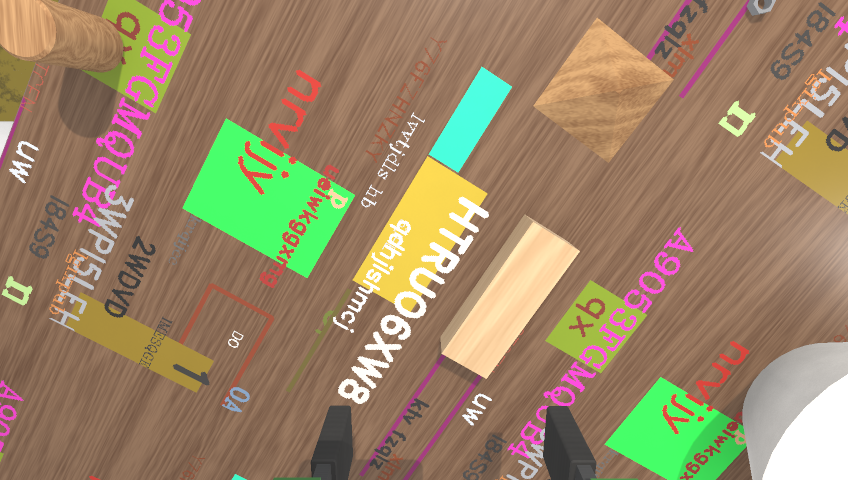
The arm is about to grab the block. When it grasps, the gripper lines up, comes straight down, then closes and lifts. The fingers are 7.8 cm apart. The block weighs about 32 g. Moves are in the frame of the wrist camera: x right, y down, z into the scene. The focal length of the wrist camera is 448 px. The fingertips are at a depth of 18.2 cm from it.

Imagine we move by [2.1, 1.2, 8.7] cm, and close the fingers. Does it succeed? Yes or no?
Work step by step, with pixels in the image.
Open fingertips: [409, 389] and [539, 389]
Their height above the table: 0.7 cm
Way in: clear.
Between the pads: nothing. They close 0.5 cm to the side of it.
Answer: No
